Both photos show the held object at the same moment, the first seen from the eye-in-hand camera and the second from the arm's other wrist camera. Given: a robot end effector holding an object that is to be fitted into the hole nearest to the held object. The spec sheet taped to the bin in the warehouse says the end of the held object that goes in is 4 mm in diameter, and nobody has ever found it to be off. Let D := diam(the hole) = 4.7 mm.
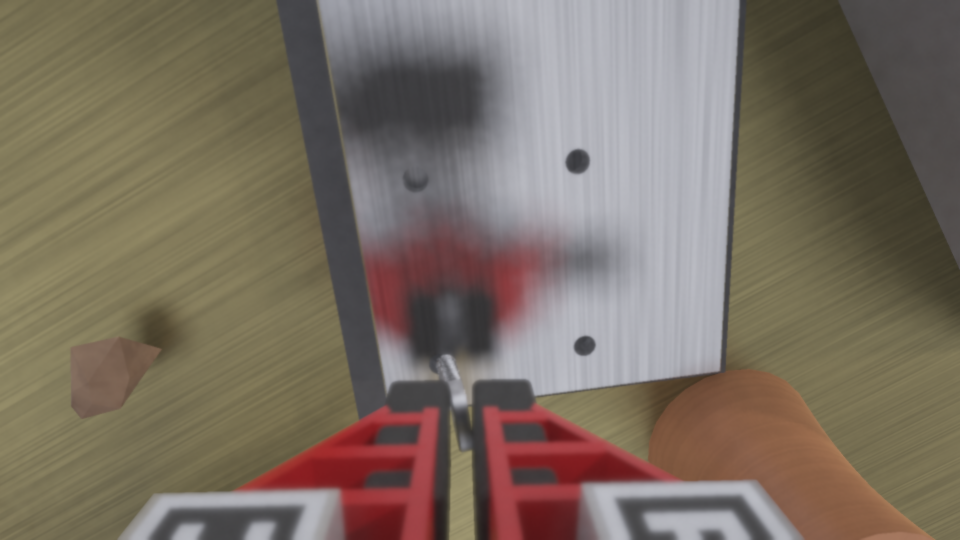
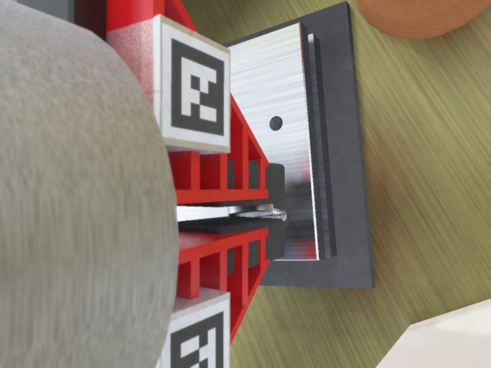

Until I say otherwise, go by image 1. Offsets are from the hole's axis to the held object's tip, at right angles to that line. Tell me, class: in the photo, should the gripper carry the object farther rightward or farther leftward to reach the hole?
It should carry it farther leftward.

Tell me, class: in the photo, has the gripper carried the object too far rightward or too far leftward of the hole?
It has carried it too far rightward.

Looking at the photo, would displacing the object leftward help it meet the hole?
Yes

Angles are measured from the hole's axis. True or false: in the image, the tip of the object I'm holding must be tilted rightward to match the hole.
True
